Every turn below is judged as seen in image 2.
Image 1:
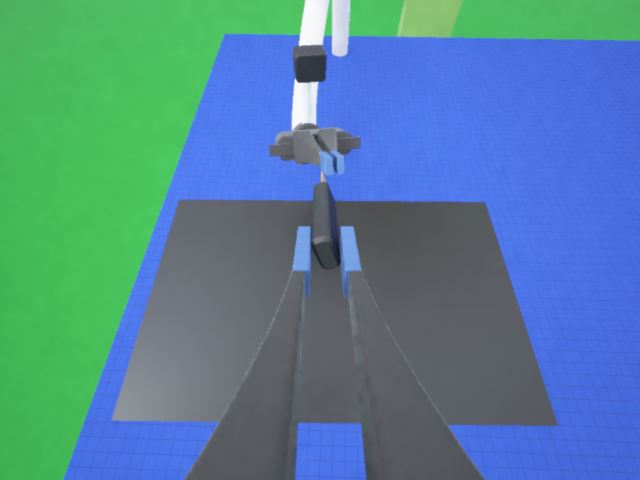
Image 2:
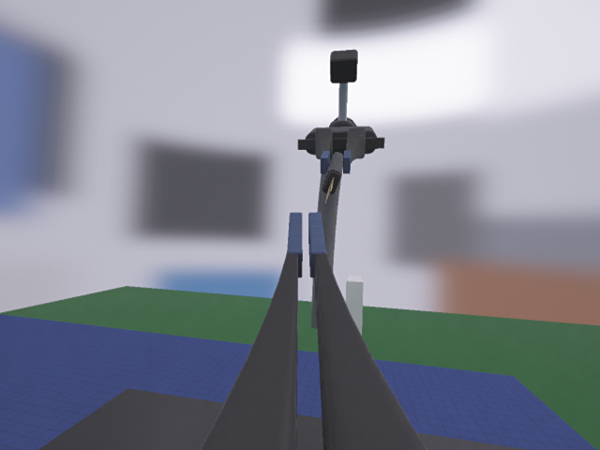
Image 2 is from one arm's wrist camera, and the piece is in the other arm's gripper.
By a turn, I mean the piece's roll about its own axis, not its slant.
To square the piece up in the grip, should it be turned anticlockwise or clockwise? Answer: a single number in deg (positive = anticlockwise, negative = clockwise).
21
